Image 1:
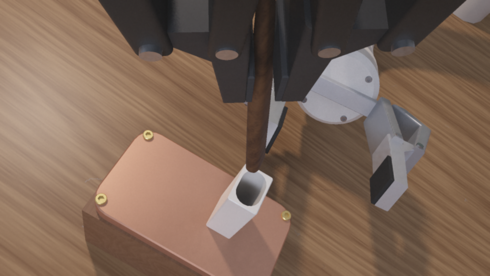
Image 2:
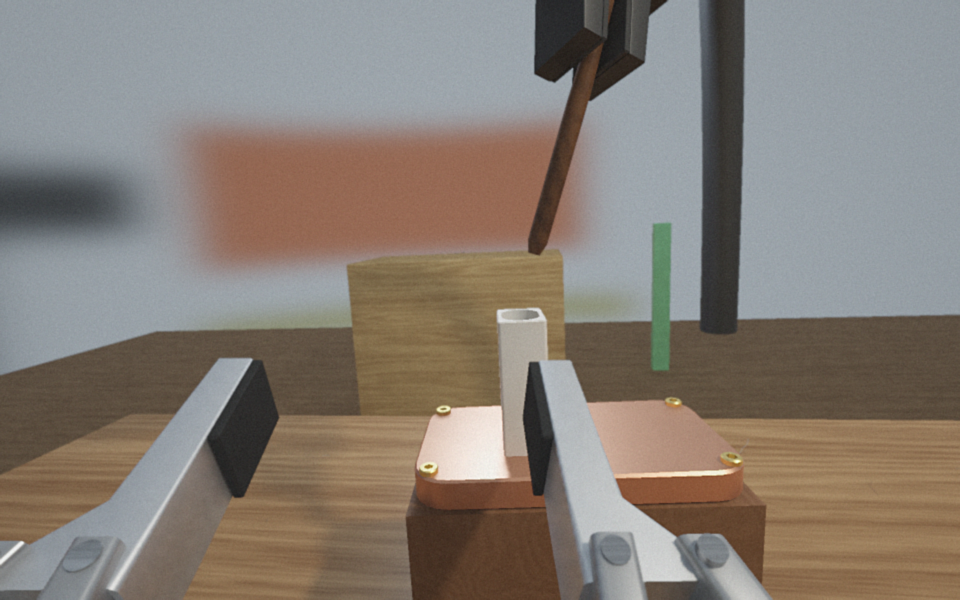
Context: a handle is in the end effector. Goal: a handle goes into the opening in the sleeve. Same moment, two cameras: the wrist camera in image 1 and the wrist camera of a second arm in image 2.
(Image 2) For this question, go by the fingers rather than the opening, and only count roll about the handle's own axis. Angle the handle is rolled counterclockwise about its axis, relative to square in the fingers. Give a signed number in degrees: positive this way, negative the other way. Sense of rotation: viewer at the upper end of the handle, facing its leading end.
-25

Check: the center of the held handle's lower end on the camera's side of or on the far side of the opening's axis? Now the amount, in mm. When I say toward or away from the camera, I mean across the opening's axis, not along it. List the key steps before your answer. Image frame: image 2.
Image 2: leading end at (533, 254), opening at (520, 314)
Image 1: leading end at (255, 166), opening at (251, 188)
Let g be the gap along the axis, d the offset away from image 2's camera, and s the offset to the right in image 2
s ≈ 5.2 mm
In image 2 it looks 19.5 mm out along the axis: 0.98 g + 0.2 d = 19.5
In image 1 it looks 7.8 mm out along the axis: 0.47 g - 0.87 d - 0.15 s = 7.8
Solving: g = 19.7 mm, d = 0.8 mm
Answer: far side, 0.8 mm

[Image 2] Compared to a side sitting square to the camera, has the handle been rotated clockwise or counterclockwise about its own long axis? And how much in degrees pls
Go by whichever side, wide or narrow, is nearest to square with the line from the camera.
counterclockwise, 7 degrees

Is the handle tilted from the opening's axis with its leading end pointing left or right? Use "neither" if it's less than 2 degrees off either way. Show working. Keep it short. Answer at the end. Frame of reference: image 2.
Leading end at (533, 254)
50 mm back along its center line: (578, 97)
If it were straight, that would be at (528, 90)
The difference has a component of 50.4 px right
At about 3.3 px/mm, that's 50.4 / 3.3 = 15.3 mm
Its upper end leans asin(15.3 / 50) = 18° that way, so its leading end points left
Answer: left

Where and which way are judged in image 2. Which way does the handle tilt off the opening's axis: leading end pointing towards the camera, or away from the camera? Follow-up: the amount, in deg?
towards, 2 degrees

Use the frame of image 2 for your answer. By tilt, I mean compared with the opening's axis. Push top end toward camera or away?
toward
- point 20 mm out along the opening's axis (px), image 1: (266, 171)
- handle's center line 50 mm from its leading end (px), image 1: (260, 85)
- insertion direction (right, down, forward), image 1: [-0.30, 0.45, 0.84]
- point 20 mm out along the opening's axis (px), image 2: (517, 254)
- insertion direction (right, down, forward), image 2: [0.05, 0.99, 0.16]
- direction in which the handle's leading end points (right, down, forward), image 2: [-0.26, 0.95, 0.14]
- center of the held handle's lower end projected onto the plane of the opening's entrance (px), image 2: (535, 313)
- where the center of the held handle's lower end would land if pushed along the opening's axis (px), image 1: (241, 183)

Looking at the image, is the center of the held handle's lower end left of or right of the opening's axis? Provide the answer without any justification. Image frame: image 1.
left

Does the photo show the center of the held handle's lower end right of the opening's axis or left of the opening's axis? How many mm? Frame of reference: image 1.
left, 4.9 mm
